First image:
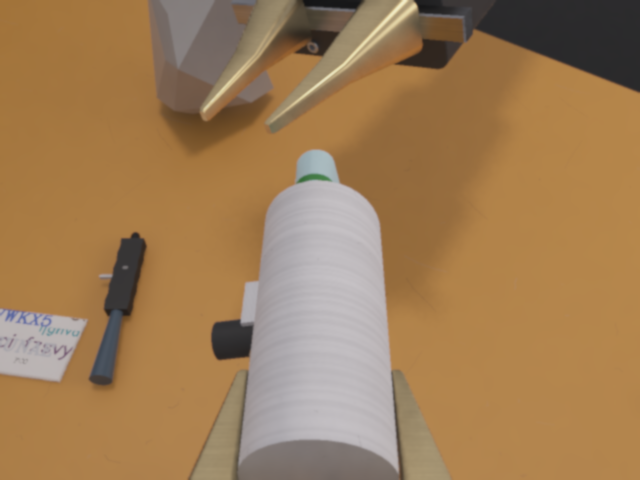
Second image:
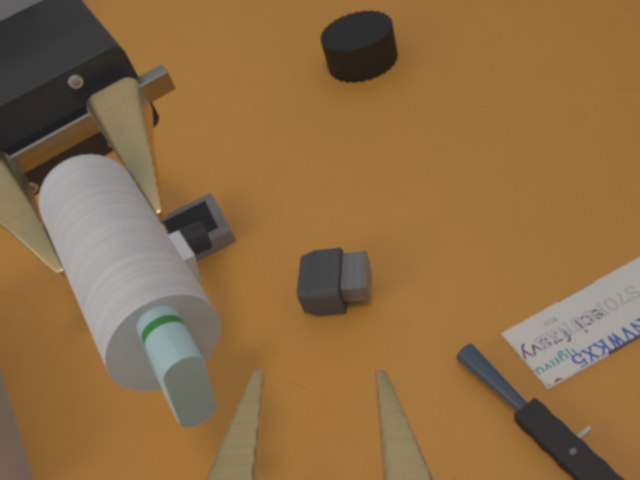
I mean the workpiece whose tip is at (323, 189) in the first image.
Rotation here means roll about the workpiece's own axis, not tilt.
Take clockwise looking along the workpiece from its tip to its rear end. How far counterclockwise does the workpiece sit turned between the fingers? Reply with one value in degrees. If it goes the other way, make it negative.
-12

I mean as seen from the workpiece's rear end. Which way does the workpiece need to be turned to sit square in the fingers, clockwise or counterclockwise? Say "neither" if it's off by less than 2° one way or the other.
Clockwise

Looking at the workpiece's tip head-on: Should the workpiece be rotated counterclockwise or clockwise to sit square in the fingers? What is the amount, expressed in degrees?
Counterclockwise, 12°
